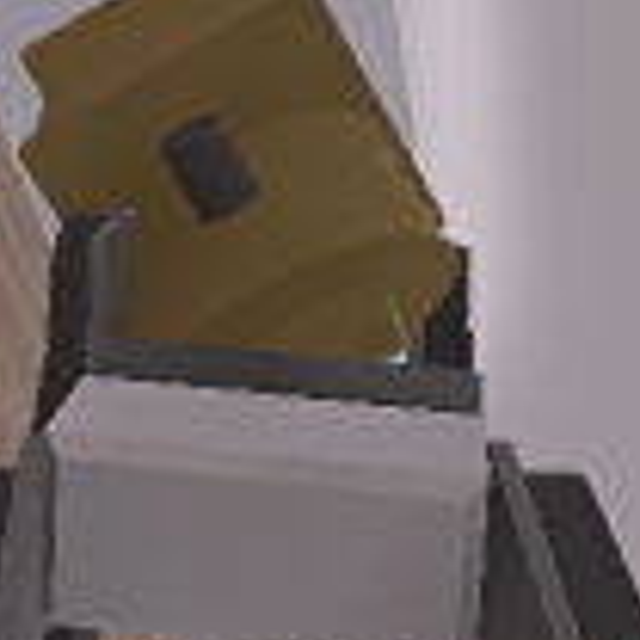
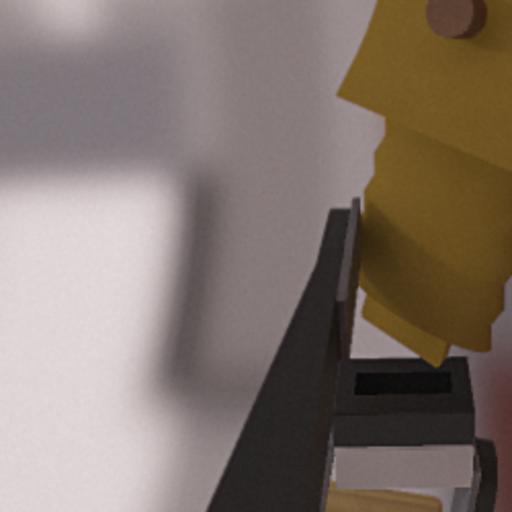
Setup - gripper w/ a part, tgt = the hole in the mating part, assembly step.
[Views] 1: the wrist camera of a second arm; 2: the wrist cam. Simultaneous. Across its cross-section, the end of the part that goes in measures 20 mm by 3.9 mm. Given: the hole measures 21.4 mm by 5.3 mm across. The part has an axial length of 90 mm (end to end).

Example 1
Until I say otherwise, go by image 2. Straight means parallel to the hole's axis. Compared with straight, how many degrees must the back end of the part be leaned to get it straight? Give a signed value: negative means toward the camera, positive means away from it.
-9°
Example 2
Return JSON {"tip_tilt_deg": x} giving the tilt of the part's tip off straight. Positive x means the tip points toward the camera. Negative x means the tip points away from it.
{"tip_tilt_deg": 9}
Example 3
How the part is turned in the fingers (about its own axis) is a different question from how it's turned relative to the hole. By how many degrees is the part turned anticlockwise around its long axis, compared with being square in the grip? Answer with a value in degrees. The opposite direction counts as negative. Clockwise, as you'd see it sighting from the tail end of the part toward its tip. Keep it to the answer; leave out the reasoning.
-31
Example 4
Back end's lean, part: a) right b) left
a
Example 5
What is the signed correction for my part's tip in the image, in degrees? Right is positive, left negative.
16°
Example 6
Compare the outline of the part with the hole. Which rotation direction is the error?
Clockwise
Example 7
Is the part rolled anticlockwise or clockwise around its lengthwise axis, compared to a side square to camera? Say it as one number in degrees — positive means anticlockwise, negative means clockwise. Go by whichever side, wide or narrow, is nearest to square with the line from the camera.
-20
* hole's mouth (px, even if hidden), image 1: (290, 434)
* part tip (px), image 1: (307, 384)
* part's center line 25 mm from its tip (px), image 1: (266, 270)
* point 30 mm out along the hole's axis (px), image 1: (321, 329)
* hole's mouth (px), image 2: (403, 383)
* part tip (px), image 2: (402, 337)
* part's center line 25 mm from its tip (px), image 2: (433, 231)
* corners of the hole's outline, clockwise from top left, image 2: (356, 373), (450, 371), (453, 393), (353, 395)
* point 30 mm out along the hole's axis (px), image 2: (402, 271)
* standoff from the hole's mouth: 0.0128 m
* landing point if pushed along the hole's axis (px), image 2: (402, 383)
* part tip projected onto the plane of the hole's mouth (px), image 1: (293, 434)
